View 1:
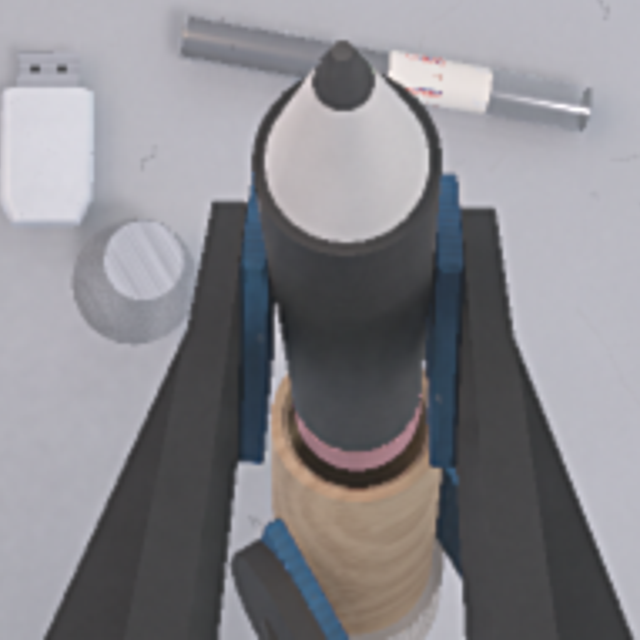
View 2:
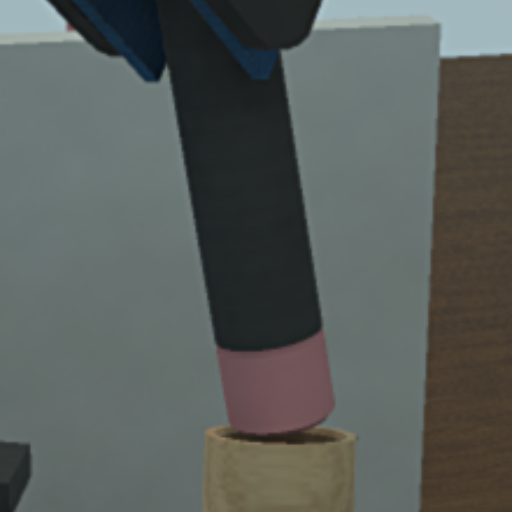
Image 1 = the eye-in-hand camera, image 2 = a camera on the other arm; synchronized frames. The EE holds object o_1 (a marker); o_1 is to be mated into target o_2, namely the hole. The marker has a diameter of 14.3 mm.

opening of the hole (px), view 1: [358, 418]
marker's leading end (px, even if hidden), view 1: [357, 405]
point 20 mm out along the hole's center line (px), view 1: [361, 328]
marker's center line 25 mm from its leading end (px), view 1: [355, 360]
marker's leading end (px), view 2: [282, 418]
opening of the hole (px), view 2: [280, 434]
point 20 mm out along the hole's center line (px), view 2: [285, 282]
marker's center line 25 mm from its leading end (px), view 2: [253, 238]
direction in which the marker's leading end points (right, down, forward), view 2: [0.15, 0.96, 0.23]
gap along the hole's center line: 2.0 mm
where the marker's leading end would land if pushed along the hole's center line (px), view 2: [282, 433]
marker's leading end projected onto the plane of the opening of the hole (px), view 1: [357, 413]

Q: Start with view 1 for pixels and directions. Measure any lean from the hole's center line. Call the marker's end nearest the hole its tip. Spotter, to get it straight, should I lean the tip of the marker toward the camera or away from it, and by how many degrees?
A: Toward the camera, 17°

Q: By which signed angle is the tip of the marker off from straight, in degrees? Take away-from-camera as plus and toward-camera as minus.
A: +17°

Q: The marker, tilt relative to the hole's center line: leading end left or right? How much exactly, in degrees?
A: 1 deg right

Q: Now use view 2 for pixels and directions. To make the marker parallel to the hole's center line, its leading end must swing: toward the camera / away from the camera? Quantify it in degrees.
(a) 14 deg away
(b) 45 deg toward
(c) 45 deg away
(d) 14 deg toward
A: d

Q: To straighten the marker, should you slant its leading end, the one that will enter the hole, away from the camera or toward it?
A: toward

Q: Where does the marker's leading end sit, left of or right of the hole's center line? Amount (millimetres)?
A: 0.2 mm right
